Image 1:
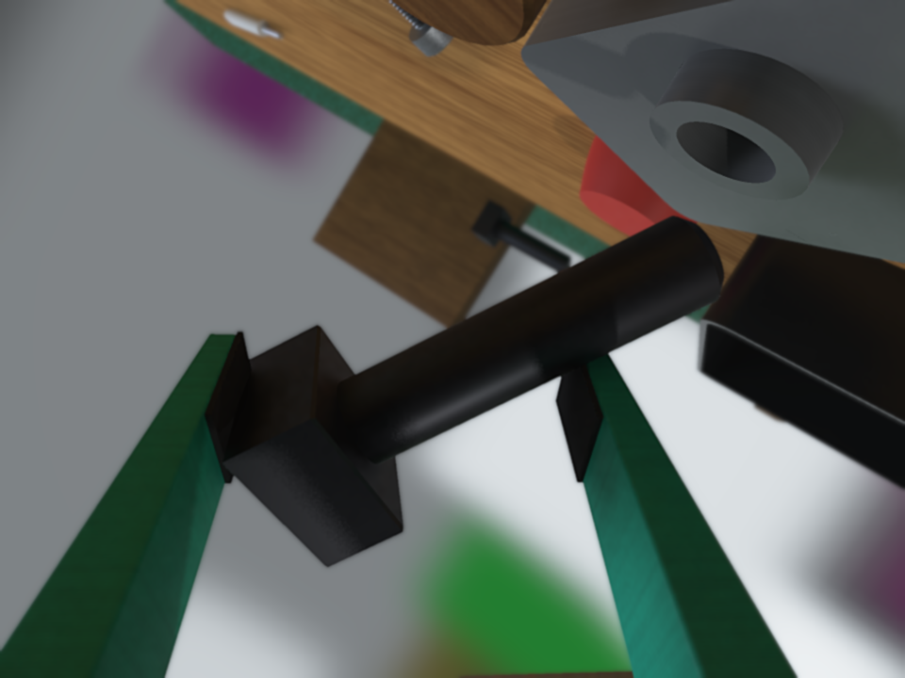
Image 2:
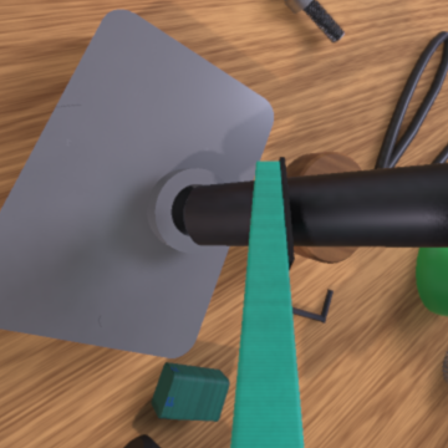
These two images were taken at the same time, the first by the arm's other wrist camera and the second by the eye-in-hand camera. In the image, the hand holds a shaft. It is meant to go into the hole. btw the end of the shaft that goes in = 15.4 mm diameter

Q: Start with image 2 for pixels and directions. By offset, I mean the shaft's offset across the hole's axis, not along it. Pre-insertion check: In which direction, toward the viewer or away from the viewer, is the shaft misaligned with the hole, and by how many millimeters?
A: Toward the viewer, 6.1 mm

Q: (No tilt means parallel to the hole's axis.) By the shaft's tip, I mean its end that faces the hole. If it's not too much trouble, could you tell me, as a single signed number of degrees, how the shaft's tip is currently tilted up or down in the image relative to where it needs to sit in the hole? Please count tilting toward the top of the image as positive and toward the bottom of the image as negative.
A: -13°

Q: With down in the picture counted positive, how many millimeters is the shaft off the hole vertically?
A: 1.3 mm

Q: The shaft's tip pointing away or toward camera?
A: toward
